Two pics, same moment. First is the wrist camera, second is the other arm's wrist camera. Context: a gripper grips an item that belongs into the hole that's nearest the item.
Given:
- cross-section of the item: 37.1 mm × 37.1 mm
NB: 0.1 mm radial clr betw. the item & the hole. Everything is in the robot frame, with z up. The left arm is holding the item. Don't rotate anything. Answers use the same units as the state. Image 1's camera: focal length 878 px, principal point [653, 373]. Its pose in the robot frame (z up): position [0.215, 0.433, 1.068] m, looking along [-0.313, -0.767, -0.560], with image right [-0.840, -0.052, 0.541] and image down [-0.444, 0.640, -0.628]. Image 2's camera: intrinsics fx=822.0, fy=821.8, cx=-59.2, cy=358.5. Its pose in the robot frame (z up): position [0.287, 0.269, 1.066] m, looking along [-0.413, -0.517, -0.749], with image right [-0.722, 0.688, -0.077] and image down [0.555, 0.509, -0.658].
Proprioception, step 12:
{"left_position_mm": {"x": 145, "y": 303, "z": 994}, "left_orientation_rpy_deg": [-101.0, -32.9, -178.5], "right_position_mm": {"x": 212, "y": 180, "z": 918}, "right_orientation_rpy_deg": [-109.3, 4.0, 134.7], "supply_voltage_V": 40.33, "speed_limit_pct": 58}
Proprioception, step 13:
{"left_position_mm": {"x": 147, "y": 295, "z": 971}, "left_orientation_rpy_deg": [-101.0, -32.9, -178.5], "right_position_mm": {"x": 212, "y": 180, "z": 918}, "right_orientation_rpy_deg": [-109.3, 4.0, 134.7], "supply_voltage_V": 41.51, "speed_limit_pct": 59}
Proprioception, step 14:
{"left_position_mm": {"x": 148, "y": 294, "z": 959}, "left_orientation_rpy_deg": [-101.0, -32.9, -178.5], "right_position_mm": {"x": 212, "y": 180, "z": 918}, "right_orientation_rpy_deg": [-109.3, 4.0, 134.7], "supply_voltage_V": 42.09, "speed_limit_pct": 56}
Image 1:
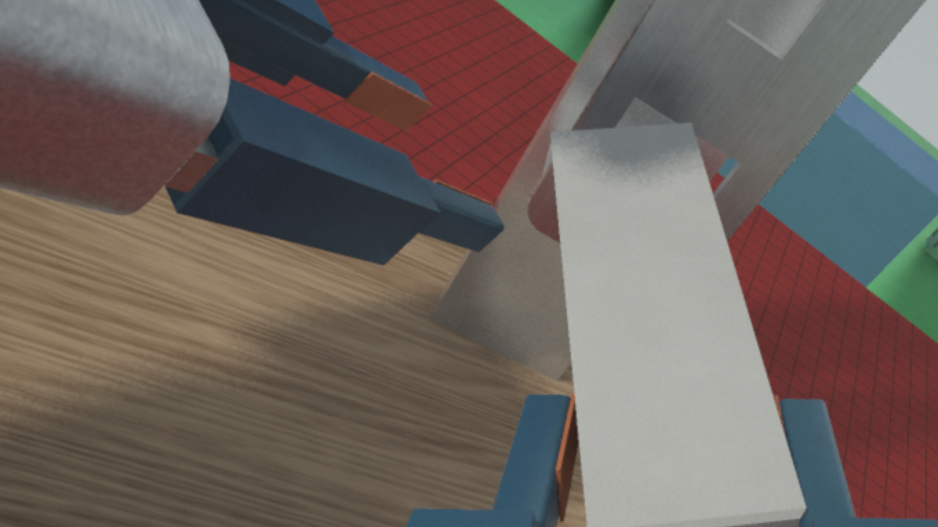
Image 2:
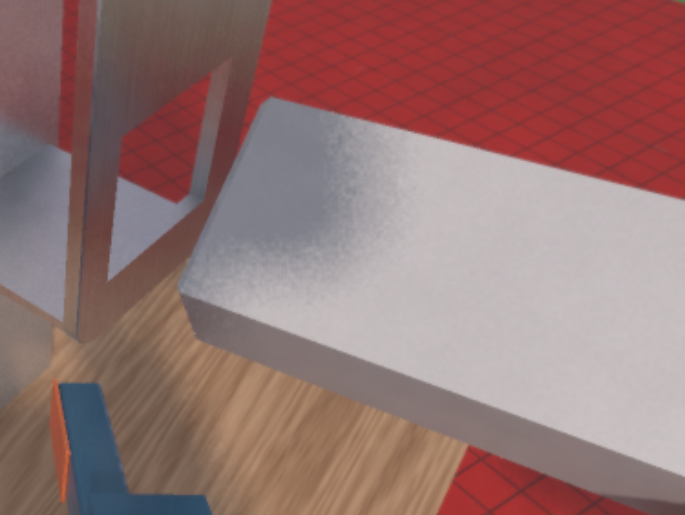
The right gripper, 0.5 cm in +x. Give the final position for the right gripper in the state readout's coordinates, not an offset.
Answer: {"x": 217, "y": 180, "z": 918}
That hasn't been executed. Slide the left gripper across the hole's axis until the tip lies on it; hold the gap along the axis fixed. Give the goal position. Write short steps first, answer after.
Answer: Now at {"x": 148, "y": 294, "z": 959}
Move by {"x": -12, "y": 0, "z": -3}
x: 148 - 12 = 136
y: 294 + 0 = 294
z: 959 - 3 = 956
Final answer: {"x": 136, "y": 294, "z": 956}
